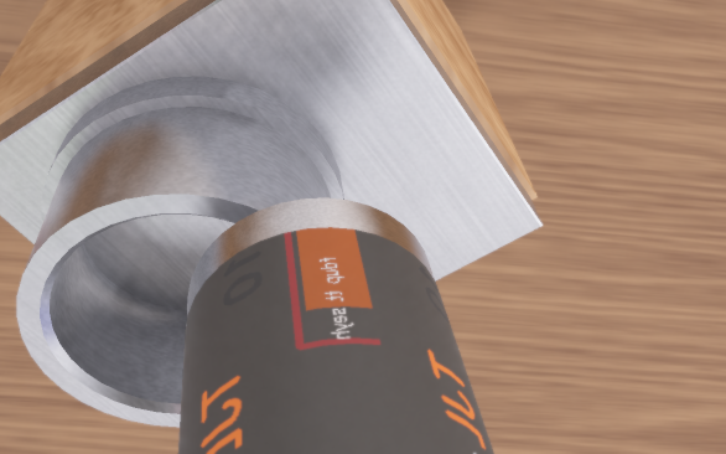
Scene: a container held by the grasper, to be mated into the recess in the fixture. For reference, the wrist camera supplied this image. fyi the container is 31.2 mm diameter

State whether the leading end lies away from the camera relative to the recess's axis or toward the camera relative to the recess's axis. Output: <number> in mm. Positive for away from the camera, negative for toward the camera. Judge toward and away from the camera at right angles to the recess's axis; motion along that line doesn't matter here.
-14

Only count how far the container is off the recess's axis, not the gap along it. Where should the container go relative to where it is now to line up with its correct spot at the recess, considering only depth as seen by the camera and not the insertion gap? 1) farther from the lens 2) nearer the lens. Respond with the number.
1

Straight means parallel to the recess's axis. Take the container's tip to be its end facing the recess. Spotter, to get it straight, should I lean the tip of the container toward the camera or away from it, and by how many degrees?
Toward the camera, 2°

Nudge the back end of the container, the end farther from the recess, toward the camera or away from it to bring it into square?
Away from it

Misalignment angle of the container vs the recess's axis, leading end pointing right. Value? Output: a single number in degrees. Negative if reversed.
-3

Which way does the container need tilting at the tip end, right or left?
Right

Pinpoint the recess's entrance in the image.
(183, 322)

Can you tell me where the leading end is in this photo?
(310, 287)

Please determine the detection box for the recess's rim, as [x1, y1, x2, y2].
[48, 219, 313, 409]

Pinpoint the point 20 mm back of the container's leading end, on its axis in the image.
(328, 414)

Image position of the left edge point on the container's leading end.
(204, 289)

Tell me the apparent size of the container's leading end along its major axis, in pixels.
209 px

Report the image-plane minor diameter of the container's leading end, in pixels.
159 px

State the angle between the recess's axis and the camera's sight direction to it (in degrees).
47°

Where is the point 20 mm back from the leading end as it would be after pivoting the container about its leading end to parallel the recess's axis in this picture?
(317, 419)

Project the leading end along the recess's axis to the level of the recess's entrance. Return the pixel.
(308, 251)
